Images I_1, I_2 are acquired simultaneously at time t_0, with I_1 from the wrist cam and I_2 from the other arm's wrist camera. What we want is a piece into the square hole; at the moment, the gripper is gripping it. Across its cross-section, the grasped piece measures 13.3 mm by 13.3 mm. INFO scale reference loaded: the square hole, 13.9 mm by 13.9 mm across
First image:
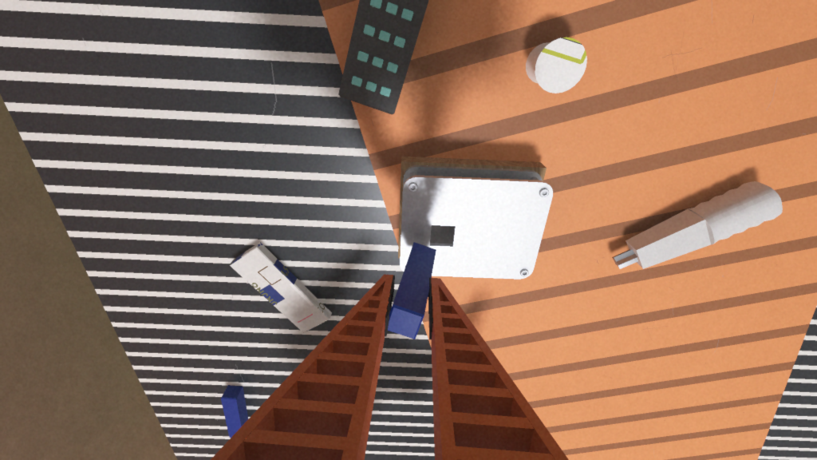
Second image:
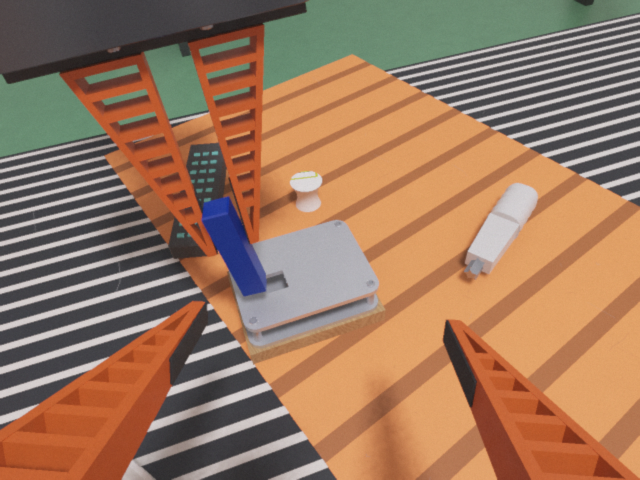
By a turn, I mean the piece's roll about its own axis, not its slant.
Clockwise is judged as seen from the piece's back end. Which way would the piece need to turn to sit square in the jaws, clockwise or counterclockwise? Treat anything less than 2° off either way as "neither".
Counterclockwise

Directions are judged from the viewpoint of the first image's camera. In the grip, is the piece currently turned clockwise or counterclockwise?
Clockwise
